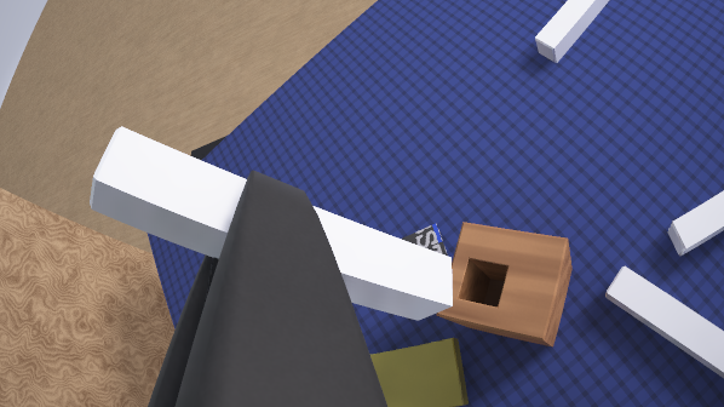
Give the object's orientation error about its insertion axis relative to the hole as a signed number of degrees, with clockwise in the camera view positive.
-25°
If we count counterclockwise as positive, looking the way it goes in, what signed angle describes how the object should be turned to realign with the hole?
-25°
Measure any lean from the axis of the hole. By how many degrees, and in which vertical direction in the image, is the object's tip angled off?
10° down
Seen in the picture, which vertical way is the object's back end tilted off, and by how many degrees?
Up, 10°
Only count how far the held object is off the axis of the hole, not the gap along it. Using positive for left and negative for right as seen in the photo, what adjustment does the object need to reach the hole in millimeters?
-4.3 mm
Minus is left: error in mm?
-4.3 mm
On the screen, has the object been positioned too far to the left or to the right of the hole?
It has been positioned too far to the left.
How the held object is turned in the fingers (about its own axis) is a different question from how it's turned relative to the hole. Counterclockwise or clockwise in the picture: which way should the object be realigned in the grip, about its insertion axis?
counterclockwise
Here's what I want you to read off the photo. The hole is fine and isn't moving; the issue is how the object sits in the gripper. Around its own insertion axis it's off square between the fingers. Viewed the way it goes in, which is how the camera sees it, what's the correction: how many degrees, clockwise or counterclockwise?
15 degrees counterclockwise
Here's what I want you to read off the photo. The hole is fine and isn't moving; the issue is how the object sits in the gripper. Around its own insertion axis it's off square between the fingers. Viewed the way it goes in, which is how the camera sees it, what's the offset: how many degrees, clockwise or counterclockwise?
15 degrees clockwise
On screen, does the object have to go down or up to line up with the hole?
Up
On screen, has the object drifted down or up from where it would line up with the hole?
Down
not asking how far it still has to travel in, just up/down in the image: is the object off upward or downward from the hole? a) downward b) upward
a
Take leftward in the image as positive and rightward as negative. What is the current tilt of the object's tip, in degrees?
-32°
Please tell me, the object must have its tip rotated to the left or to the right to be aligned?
To the left.
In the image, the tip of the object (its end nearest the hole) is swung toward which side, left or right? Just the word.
right
